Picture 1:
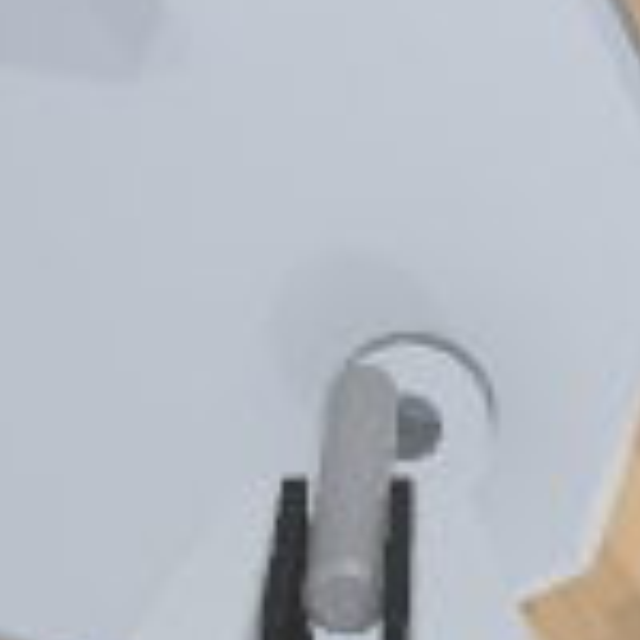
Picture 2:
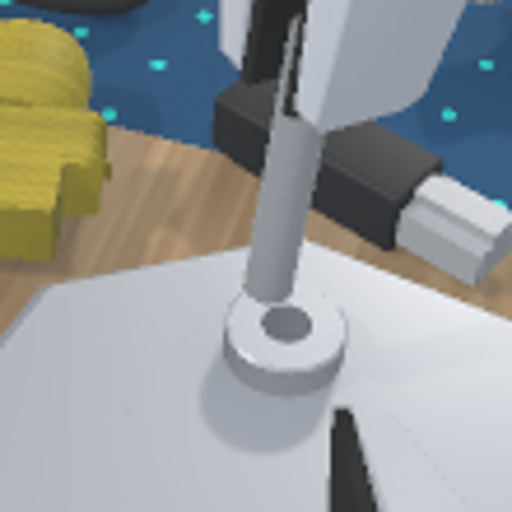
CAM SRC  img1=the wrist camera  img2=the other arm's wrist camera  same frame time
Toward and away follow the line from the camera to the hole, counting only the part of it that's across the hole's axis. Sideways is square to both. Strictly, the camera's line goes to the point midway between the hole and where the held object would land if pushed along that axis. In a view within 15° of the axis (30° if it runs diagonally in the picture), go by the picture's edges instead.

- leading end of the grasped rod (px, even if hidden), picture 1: (363, 392)
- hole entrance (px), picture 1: (406, 427)
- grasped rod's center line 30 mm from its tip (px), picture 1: (347, 569)
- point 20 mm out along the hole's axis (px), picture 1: (376, 496)
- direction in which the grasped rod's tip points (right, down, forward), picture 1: [0.00, -0.36, 0.93]
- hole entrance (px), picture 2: (286, 324)
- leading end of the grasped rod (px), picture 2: (266, 293)
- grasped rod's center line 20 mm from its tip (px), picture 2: (295, 143)
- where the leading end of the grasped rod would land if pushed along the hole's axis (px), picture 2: (258, 356)
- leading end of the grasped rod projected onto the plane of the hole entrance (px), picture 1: (380, 360)
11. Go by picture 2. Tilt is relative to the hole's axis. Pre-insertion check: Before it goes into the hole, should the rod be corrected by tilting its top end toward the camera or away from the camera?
Its top end should be tilted 10° toward the camera.
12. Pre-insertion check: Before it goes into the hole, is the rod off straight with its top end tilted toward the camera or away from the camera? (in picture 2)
Its top end is tilted 10° away from the camera.
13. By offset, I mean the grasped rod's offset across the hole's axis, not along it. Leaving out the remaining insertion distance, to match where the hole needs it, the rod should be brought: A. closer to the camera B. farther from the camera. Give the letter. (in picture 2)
B
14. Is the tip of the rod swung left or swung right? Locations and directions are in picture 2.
It's swung left.
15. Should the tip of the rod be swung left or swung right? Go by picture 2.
It should be swung right.
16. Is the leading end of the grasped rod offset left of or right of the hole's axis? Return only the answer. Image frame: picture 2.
left
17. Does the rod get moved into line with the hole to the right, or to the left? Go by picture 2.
right
